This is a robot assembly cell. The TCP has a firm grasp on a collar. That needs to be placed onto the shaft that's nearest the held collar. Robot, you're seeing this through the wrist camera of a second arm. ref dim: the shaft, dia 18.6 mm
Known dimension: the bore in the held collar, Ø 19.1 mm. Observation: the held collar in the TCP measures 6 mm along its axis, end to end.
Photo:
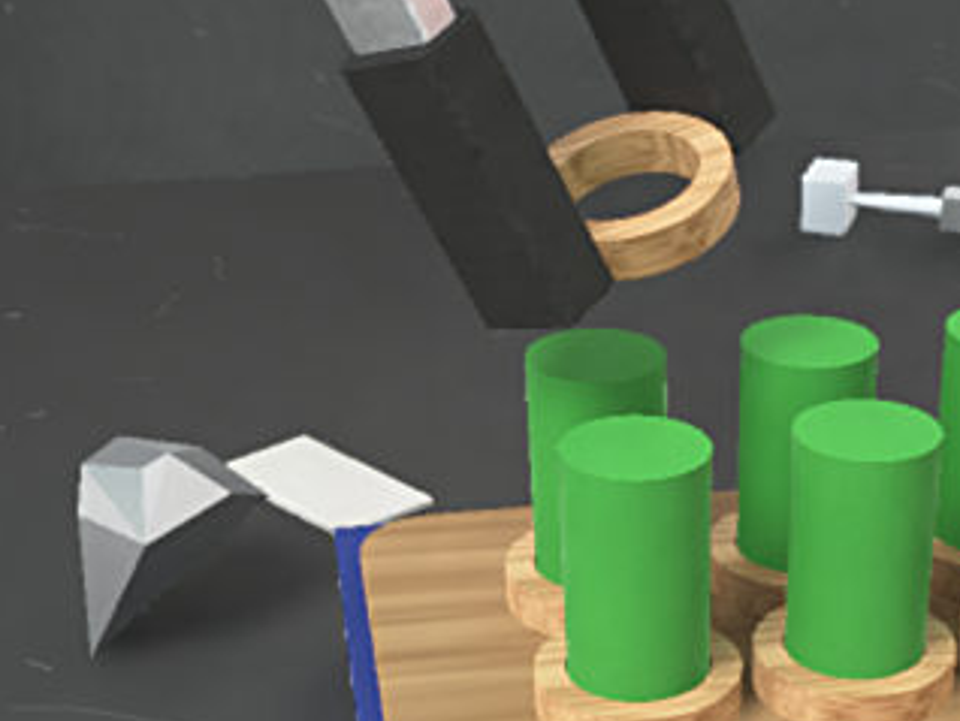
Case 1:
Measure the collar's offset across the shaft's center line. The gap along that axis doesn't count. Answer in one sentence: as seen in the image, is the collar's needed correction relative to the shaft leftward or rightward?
Its needed correction is leftward.
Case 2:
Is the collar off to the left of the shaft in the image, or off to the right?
It's off to the right.
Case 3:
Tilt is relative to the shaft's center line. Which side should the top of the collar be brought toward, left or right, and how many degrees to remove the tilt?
Right, 12.0°
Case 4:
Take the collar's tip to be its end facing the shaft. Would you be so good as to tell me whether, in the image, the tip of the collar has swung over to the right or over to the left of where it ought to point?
It has swung 12.0° over to the right.
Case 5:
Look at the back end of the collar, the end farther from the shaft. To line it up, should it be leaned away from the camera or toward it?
Away
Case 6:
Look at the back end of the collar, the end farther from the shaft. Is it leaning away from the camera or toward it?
Toward it
